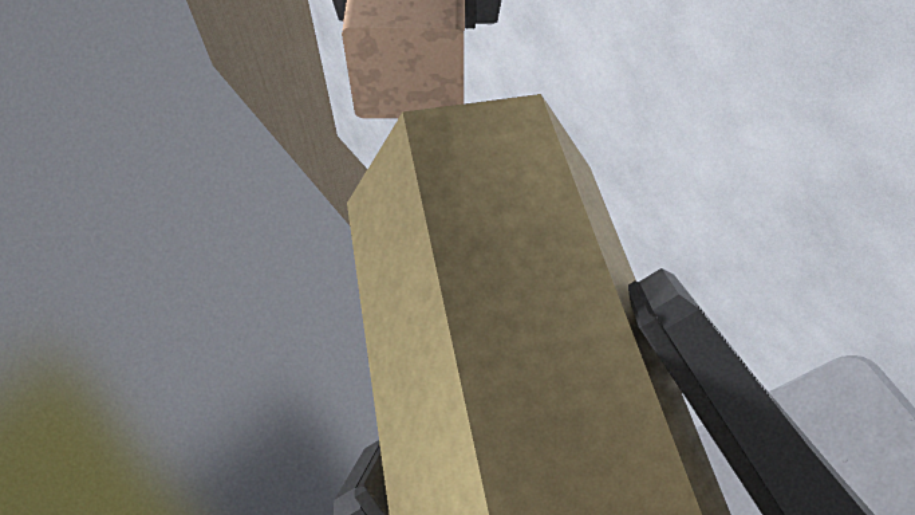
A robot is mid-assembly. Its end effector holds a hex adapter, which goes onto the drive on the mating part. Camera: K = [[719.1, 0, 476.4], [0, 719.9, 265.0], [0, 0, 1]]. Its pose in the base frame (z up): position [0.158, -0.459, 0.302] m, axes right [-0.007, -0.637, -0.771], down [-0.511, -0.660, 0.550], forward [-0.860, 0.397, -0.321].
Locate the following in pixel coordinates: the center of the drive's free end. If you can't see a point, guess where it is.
(406, 76)
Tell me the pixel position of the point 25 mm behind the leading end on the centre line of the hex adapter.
(548, 468)
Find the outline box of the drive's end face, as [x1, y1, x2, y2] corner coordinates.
[340, 27, 464, 119]
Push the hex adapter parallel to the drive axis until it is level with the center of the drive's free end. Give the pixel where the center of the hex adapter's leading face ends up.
(470, 126)
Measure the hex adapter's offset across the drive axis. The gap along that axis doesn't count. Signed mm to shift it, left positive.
6 mm
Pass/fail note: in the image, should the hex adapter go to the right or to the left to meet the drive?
To the left
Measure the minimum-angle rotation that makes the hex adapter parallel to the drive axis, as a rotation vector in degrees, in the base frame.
[-12, -1, 0]
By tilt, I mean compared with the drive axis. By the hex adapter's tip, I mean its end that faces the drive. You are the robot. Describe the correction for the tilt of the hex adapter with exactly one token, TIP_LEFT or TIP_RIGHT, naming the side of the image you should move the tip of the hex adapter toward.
TIP_RIGHT
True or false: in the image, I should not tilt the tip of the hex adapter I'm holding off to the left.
True
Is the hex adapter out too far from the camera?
Yes
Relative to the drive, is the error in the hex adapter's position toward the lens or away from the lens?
Away from the lens
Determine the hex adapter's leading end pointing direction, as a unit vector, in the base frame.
[-0.08, 0.88, -0.46]
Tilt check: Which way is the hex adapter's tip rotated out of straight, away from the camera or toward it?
The tip is rotated 2° away from the camera.
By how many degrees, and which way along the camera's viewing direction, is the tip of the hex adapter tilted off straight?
2° away from the camera
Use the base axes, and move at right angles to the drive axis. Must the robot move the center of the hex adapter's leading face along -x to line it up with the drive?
No
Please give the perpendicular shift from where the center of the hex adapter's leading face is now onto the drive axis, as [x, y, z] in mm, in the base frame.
[5.7, 3.6, 3.8]
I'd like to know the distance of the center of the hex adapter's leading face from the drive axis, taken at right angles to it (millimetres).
8 mm
